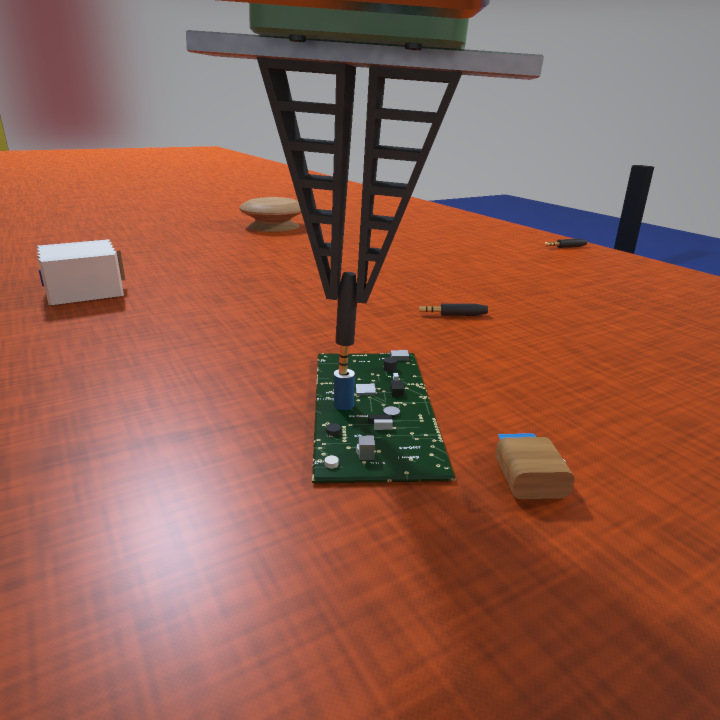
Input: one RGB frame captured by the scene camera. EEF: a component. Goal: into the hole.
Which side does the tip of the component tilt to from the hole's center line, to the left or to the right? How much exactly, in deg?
left, 3 degrees

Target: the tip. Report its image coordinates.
(342, 373)

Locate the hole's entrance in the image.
(344, 373)

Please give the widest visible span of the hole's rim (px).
10 px

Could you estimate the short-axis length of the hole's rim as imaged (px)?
5 px

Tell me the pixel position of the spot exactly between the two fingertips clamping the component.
(347, 299)

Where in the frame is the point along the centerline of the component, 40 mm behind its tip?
(348, 279)

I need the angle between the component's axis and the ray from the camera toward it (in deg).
62 degrees

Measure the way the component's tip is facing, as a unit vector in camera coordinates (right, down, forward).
[-0.07, 0.90, 0.44]

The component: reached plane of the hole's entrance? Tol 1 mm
yes
